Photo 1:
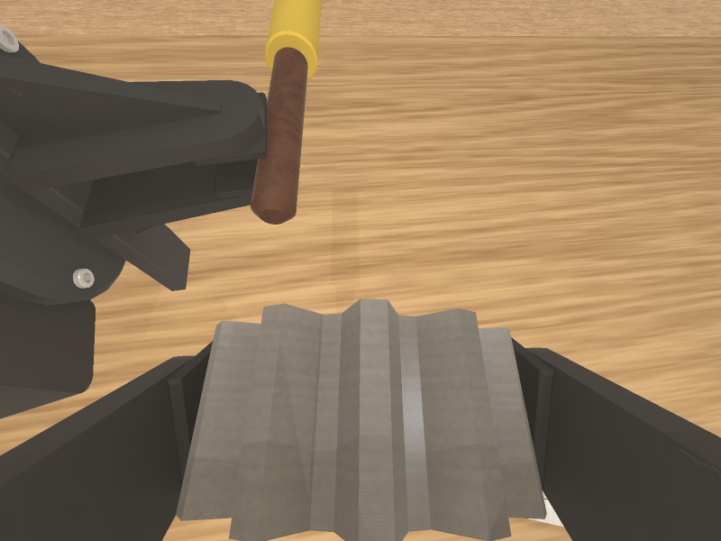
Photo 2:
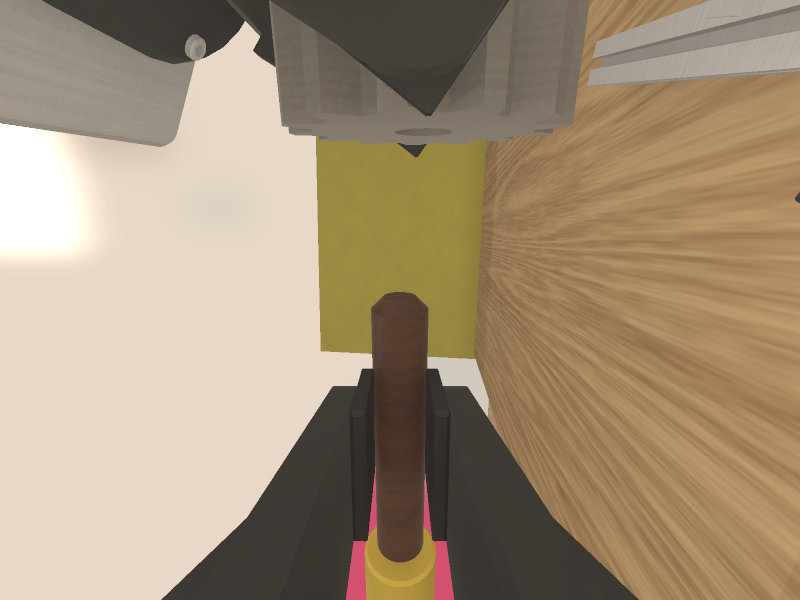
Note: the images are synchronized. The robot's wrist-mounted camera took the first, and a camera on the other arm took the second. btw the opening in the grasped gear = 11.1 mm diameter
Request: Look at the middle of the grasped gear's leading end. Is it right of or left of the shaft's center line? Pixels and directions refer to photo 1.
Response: right
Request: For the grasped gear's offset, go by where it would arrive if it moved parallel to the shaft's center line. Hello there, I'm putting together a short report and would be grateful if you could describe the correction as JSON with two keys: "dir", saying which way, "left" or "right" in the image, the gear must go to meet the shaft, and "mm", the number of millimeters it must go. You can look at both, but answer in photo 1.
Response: {"dir": "left", "mm": 18}
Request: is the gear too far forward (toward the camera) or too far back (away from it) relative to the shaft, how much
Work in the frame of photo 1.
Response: too far back, 1 mm
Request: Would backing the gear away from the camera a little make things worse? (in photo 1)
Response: Yes
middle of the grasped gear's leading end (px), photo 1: (361, 348)
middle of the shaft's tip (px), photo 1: (272, 217)
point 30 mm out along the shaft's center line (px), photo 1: (255, 363)
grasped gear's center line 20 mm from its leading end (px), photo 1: (360, 475)
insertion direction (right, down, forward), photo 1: [-0.02, -0.90, 0.44]
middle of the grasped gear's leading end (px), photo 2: (423, 132)
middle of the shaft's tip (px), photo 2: (399, 296)
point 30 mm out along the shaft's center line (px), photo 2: (399, 87)
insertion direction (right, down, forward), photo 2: [0.00, 0.96, 0.29]
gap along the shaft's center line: 27 mm
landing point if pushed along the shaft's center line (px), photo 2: (421, 272)
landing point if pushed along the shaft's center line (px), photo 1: (358, 226)
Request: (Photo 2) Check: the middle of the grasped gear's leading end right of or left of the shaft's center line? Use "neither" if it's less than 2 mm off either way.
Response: right
